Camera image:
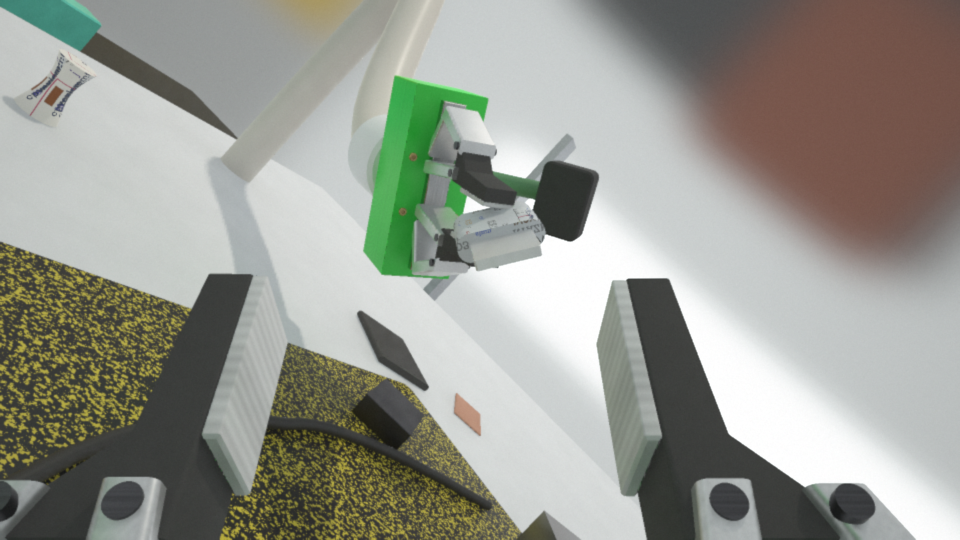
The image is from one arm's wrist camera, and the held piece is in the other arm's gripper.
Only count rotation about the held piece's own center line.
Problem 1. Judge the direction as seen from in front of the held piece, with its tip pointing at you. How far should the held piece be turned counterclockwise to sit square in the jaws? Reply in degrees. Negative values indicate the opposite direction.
-25
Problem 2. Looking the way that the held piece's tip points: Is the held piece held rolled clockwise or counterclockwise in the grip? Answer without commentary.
Clockwise
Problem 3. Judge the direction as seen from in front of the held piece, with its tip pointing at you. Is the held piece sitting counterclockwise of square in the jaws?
Yes
